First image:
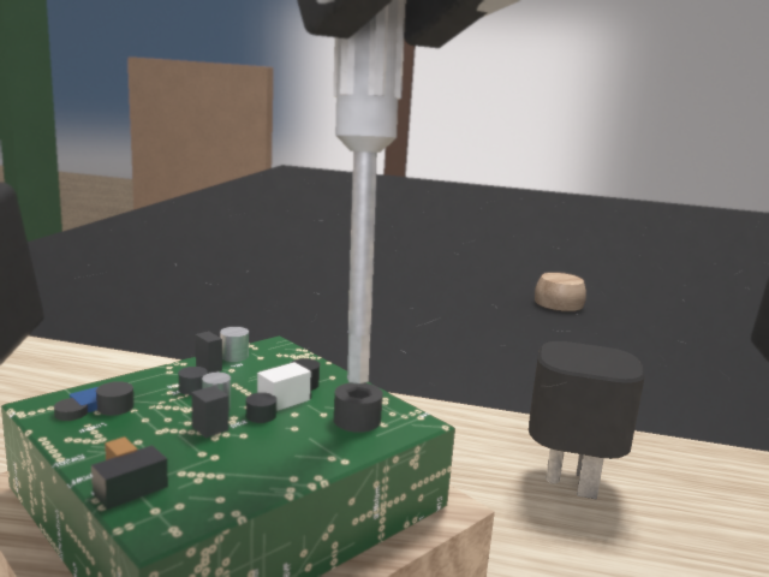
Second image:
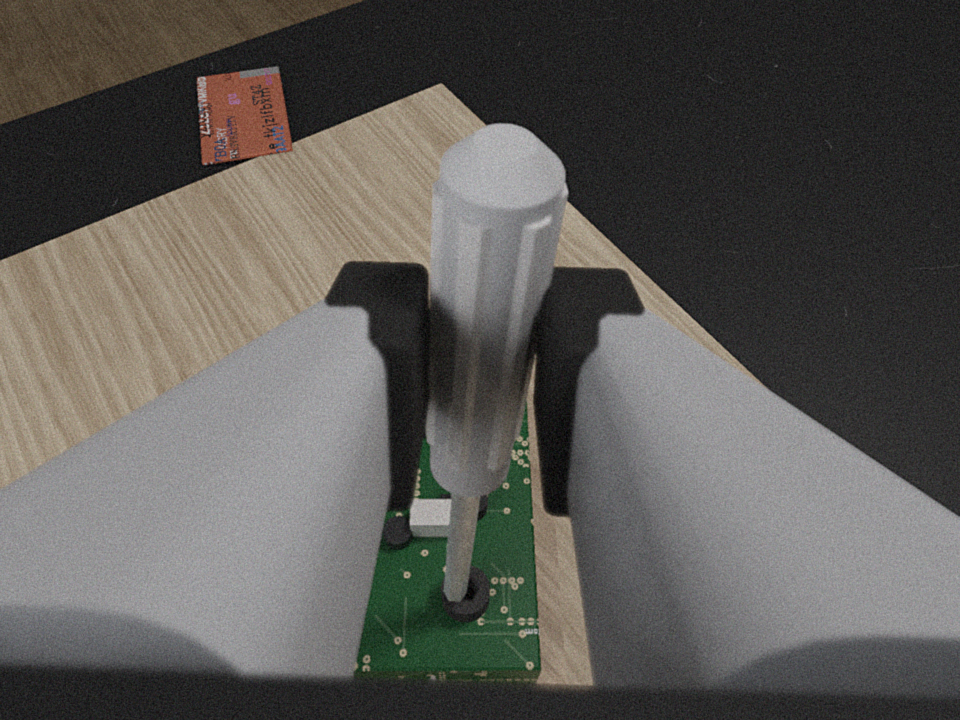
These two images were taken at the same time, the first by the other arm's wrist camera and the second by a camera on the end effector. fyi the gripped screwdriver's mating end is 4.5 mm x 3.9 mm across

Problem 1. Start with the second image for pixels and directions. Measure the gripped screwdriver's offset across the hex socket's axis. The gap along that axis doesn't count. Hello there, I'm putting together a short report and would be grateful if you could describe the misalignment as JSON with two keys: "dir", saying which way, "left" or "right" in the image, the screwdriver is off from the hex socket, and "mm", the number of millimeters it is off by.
{"dir": "left", "mm": 2}
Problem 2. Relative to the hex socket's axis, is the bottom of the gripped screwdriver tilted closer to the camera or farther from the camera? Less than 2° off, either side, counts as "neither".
Closer
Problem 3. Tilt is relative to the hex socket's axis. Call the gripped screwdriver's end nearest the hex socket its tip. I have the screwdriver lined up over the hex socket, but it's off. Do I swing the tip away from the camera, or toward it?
Away from the camera.
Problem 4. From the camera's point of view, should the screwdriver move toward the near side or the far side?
Toward the far side.
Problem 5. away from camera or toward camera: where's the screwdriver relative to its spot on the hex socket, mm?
toward camera, 2 mm
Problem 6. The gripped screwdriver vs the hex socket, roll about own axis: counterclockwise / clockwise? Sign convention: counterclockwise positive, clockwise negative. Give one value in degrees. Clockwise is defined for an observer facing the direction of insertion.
-2
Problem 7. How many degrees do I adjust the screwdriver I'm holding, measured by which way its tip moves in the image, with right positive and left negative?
4°
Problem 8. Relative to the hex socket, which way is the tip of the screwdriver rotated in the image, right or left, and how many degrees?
Left, 4 degrees
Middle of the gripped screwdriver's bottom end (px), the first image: (357, 381)
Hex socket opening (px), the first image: (358, 392)
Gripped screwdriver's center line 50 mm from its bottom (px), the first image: (366, 126)
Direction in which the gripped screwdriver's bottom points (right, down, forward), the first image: [-0.04, 0.98, 0.18]
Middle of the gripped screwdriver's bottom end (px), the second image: (455, 592)
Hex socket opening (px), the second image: (465, 588)
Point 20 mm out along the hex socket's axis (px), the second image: (465, 555)
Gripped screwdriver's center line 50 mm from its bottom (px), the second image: (470, 455)
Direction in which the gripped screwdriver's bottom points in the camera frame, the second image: [-0.06, 0.64, 0.76]
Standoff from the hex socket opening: 4 mm
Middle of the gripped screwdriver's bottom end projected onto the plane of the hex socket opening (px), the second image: (455, 597)
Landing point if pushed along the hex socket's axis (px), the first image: (356, 398)
